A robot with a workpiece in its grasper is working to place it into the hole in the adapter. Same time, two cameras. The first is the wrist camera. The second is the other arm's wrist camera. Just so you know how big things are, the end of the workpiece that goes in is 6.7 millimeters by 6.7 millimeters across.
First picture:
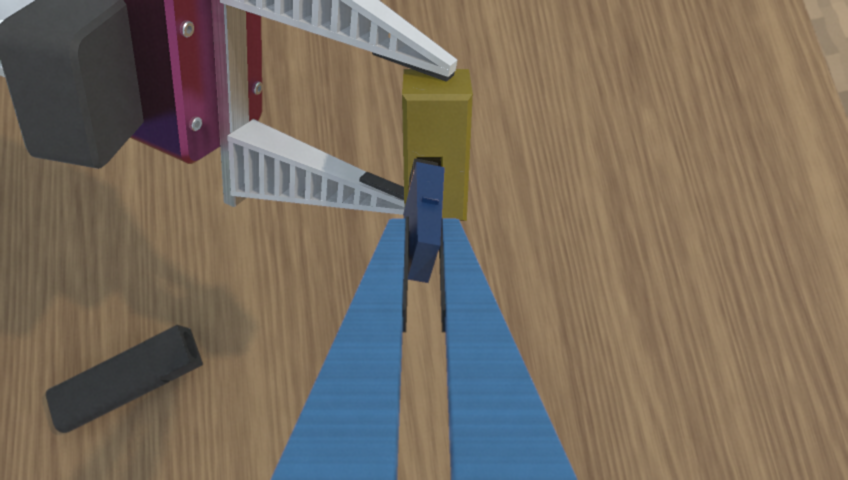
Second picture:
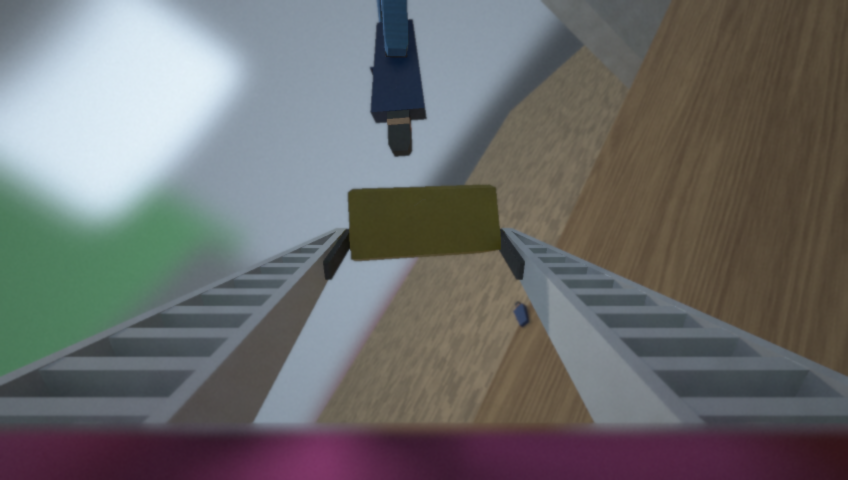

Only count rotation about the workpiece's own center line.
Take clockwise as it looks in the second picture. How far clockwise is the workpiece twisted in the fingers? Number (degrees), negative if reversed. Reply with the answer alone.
-13

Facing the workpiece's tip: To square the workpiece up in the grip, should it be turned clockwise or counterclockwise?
Clockwise

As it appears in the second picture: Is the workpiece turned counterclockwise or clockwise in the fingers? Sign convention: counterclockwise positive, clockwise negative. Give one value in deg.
13

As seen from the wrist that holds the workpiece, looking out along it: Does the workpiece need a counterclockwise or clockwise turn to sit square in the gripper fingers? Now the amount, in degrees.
13° counterclockwise
